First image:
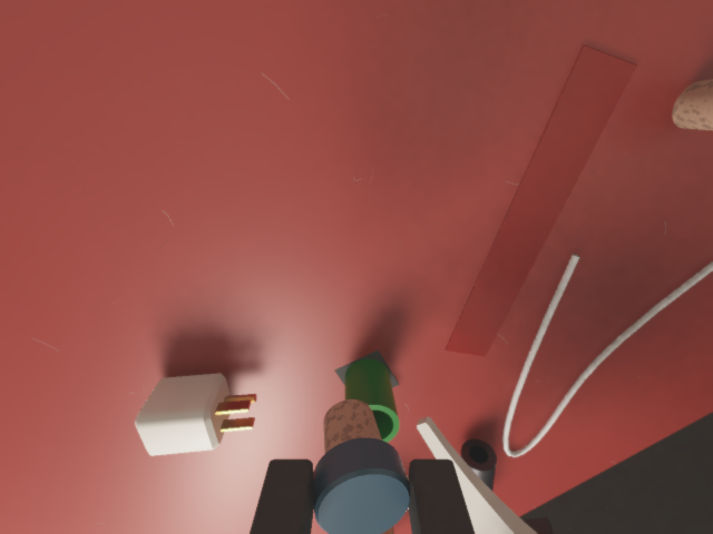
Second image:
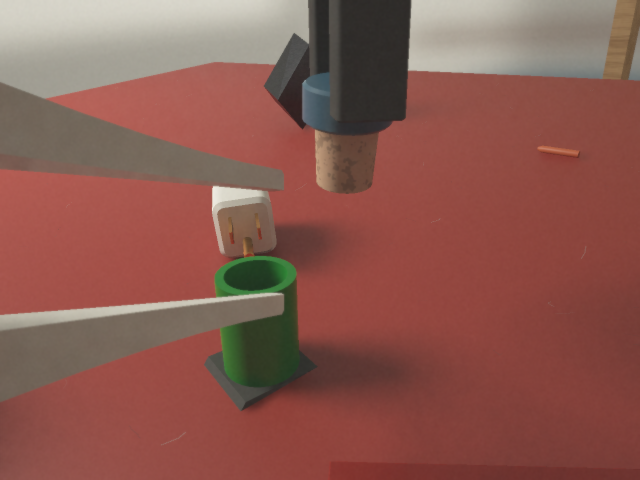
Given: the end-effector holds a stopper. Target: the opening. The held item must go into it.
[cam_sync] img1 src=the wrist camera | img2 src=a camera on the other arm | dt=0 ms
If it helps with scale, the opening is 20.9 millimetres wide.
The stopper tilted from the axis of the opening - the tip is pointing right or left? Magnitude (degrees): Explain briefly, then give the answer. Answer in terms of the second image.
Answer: Tip at (344, 181)
10 mm back along its center line: (345, 153)
If it were straight, that would be at (344, 152)
The difference has a component of 0.7 px right
At about 3.04 px/mm, that's 0.7 / 3.04 = 0.2 mm
Its tail end leans asin(0.2 / 10) = 1° that way, so its tip points left
Answer: 1 degree left

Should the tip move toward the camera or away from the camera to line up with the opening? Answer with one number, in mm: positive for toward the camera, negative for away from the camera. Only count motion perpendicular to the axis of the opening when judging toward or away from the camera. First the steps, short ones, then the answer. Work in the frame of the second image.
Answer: The second image: tip at (344, 181), opening at (255, 274)
The first image: tip at (348, 419), opening at (372, 426)
Let g be the gap along the axis, d the offset away from the second image's camera, and s the offset to the right in the second image
s ≈ 30.3 mm
In the second image it looks 28.8 mm out along the axis: 0.88 g + 0.48 d - 0.05 s = 28.8
In the first image it looks -8.7 mm across the axis (right is positive): -0.98 d + 0.2 s = -8.7
Solving: g = 26.2 mm, d = 15.1 mm
Answer: 15.1

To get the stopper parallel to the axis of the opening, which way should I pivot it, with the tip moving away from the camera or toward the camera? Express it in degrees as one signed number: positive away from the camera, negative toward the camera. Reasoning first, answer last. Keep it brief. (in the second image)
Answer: Tip at (344, 181)
10 mm back along its center line: (345, 153)
If it were straight, that would be at (344, 152)
The difference has a component of 1.0 px toward the camera
At about 0.84 px/mm, that's 1.0 / 0.84 = 1.2 mm
Its tail end leans asin(1.2 / 10) = 7° that way, so its tip points away from the camera
Answer: -7

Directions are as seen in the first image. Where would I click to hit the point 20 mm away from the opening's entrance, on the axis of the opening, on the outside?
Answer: (376, 463)

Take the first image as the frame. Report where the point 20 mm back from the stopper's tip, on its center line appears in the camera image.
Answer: (357, 467)

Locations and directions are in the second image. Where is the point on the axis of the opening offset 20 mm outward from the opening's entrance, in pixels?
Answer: (251, 218)

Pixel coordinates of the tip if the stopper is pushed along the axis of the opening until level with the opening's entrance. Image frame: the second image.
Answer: (343, 251)

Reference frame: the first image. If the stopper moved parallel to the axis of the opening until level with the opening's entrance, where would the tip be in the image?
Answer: (347, 373)

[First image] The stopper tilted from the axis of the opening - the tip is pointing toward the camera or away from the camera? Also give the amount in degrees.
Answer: 0 degrees
